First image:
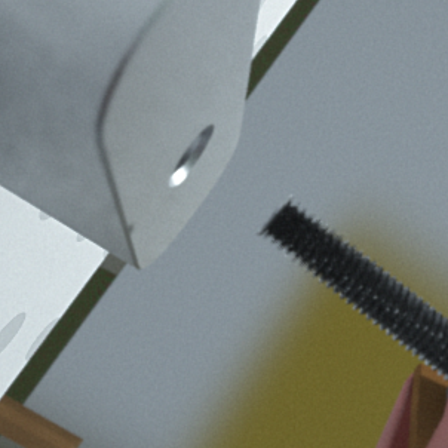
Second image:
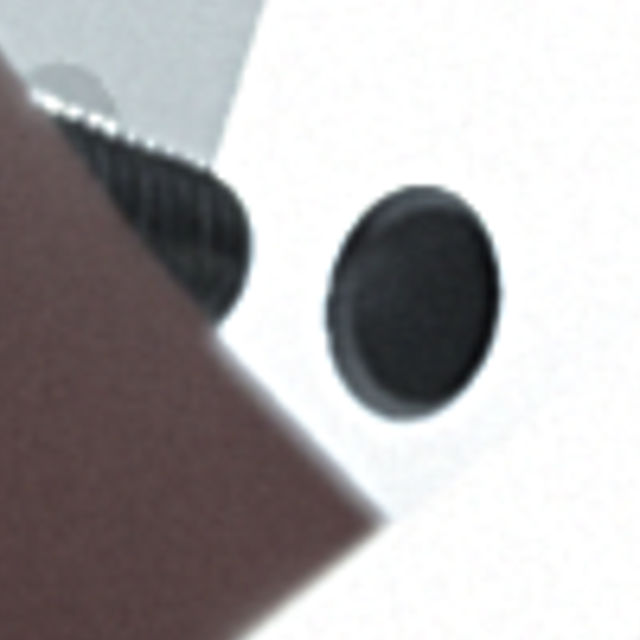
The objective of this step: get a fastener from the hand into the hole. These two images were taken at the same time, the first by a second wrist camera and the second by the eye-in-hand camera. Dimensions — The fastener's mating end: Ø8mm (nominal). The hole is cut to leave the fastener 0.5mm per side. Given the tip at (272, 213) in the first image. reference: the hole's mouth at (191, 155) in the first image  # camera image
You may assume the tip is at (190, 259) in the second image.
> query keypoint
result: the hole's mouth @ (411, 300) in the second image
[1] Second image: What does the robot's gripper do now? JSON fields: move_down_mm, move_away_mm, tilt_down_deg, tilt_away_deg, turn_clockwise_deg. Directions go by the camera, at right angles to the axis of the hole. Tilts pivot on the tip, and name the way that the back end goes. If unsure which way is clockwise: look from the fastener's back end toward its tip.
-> {"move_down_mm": -0.8, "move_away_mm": 0.9, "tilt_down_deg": 4, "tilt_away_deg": 5, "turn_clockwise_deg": 0}
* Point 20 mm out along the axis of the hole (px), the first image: (310, 232)
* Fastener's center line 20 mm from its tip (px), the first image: (380, 297)
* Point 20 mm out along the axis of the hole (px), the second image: (77, 208)
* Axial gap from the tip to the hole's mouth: 14 mm
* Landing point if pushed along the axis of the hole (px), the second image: (421, 321)
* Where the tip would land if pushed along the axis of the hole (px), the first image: (188, 159)
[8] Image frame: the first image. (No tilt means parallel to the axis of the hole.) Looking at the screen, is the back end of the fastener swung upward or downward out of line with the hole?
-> downward
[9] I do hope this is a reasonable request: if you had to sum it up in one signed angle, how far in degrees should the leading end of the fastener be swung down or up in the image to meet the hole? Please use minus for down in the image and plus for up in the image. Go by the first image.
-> -5°
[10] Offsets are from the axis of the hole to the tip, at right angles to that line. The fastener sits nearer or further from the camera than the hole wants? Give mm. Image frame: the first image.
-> Nearer, 1 mm.
